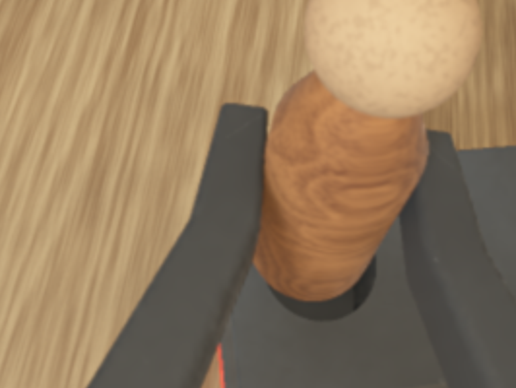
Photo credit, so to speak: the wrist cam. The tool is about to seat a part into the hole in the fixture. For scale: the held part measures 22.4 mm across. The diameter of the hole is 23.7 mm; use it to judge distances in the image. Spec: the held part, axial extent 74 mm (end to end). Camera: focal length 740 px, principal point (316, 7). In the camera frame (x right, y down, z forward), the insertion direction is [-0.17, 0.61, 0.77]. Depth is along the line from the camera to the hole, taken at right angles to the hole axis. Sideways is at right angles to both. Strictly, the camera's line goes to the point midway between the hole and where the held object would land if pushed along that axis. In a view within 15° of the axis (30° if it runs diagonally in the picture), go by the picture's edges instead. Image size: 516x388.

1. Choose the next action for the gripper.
Shift the part 3.6 mm to the right and 4.5 mm further from the camera. Then slide it straight in.

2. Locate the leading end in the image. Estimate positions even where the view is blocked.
(309, 238)

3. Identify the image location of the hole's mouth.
(320, 260)

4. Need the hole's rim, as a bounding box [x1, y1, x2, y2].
[262, 205, 376, 321]

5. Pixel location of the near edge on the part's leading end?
(283, 291)

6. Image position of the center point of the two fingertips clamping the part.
(333, 140)

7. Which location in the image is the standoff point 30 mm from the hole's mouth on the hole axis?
(350, 199)

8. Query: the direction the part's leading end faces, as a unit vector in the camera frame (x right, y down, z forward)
[-0.15, 0.61, 0.77]

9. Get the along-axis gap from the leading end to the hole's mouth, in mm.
18.3

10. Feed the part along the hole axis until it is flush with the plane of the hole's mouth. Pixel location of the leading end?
(294, 272)

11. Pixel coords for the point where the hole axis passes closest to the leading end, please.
(337, 225)

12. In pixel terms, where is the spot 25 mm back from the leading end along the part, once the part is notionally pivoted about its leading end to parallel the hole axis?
(335, 178)

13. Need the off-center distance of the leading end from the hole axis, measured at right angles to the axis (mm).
5.8
